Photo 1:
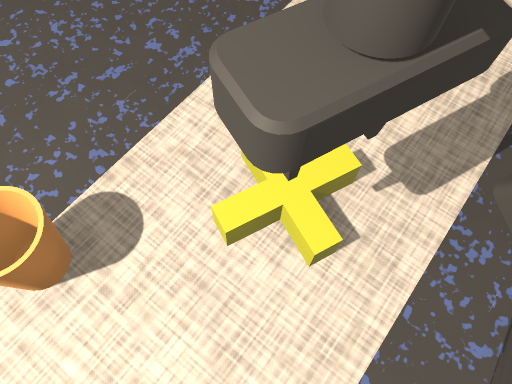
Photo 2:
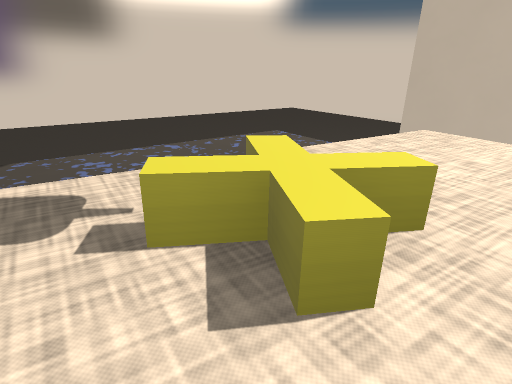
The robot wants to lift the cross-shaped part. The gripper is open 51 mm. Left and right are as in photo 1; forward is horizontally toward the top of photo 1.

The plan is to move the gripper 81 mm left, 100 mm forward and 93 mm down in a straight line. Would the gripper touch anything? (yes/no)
no
